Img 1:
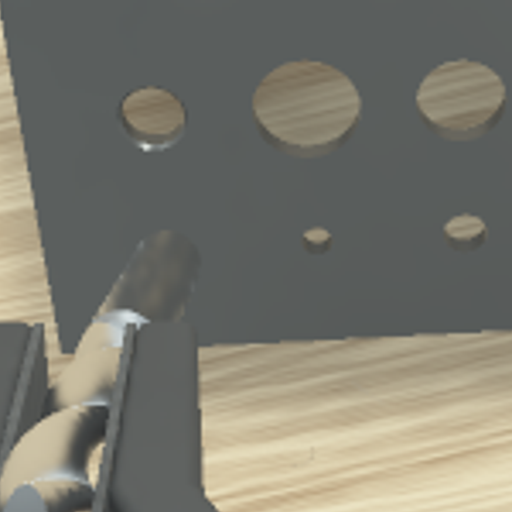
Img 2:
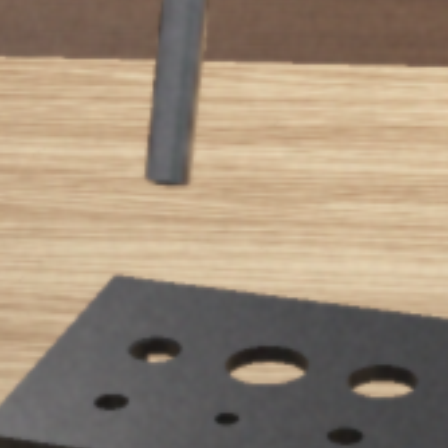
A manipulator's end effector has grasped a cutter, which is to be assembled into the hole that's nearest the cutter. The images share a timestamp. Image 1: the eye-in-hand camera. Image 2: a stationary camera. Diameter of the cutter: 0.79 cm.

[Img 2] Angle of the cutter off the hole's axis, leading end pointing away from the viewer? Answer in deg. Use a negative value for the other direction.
-20.3

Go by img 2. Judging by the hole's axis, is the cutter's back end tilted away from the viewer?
Yes

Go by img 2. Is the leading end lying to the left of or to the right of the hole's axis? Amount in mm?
Right, 3.2 mm

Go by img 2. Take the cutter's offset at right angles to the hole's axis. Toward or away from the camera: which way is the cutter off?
Toward the camera

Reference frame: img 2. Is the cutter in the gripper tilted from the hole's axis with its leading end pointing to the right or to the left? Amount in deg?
Left, 8.1°
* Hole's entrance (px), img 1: [152, 118]
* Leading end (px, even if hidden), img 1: [168, 262]
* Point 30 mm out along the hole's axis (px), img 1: [133, 242]
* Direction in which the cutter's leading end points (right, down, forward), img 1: [0.02, -0.26, 0.97]
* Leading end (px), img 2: [167, 184]
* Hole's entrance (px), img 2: [154, 349]
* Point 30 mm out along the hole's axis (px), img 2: [147, 188]
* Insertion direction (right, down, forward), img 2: [0.06, 0.92, 0.39]
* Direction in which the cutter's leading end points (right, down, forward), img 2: [-0.10, 0.99, 0.05]
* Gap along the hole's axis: 32.0 mm
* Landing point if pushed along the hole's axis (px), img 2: [174, 356]
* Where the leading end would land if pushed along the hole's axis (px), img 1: [185, 128]

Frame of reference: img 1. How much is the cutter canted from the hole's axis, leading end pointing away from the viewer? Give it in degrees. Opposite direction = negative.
+21.3

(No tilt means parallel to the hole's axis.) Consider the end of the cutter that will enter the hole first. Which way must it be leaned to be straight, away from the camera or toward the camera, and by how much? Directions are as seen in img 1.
Toward the camera, 21.3°
